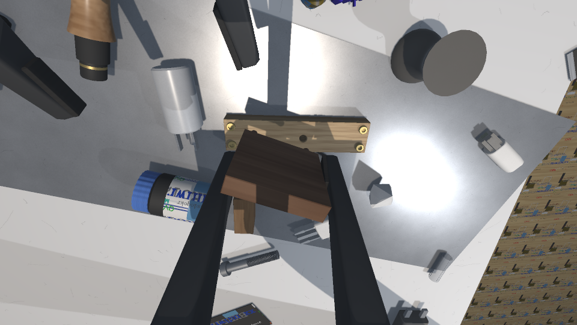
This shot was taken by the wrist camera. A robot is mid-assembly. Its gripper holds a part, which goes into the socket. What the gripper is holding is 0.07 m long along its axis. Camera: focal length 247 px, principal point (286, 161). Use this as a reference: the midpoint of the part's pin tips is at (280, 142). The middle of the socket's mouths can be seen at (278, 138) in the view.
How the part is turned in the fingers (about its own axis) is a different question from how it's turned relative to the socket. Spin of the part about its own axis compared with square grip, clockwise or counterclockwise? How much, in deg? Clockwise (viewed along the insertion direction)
18° clockwise
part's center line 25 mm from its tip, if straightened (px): (280, 158)
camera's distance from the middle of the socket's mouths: 20.0 cm
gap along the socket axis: 19.3 mm
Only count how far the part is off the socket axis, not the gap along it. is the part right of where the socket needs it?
yes
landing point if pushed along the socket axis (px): (279, 132)
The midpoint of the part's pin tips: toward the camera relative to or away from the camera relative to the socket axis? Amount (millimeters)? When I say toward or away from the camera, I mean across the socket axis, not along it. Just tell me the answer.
4.8 mm toward
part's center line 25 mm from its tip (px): (279, 158)
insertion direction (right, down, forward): [-0.04, -0.47, 0.88]
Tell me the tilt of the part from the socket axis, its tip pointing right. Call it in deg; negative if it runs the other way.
+2
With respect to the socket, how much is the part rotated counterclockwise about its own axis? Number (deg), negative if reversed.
-18
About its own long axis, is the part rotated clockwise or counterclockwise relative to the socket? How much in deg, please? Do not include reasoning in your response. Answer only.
18° clockwise
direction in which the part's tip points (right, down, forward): [0.00, -0.47, 0.88]
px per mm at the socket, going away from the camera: 1.1
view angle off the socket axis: 23°
